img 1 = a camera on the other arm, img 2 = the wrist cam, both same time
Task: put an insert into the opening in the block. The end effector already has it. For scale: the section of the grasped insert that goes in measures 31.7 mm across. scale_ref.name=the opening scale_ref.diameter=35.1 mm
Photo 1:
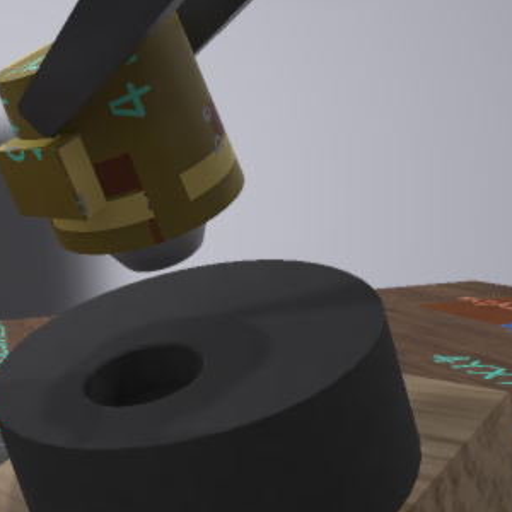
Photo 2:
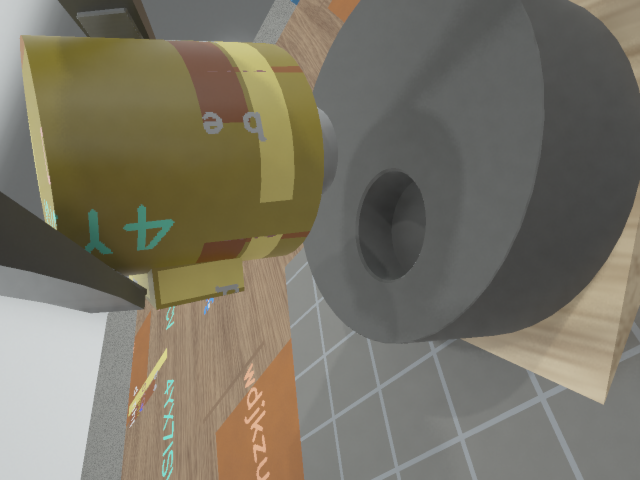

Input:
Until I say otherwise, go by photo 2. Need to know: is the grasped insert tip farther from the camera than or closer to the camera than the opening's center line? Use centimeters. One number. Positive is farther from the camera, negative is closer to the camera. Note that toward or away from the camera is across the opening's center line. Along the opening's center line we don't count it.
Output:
-0.30
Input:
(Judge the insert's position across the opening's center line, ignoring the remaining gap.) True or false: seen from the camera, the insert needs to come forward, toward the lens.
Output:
False
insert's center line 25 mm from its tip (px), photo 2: (228, 156)
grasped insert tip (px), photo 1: (162, 249)
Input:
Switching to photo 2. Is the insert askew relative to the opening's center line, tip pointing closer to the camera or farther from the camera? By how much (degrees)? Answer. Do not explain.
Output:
5 degrees farther
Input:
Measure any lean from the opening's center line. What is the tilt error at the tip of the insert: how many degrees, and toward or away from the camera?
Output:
5° away from the camera
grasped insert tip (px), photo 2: (312, 152)
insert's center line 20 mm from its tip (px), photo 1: (138, 190)
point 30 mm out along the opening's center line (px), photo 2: (303, 219)
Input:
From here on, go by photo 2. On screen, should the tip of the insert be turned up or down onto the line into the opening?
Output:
down
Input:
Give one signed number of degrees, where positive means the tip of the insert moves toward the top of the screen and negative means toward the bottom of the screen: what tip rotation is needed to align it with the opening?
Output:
-10
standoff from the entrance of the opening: 3.07 cm
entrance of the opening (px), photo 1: (141, 372)
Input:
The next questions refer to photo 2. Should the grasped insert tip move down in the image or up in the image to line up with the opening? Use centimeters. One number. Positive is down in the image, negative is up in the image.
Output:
1.93
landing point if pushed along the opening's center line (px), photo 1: (192, 343)
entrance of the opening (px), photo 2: (386, 225)
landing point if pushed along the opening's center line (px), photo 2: (400, 165)
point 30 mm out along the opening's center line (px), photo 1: (110, 277)
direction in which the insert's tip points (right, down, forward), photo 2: [0.84, -0.14, 0.53]
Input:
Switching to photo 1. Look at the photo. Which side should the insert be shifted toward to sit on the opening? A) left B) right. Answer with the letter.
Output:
A
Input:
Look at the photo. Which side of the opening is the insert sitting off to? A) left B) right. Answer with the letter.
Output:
B
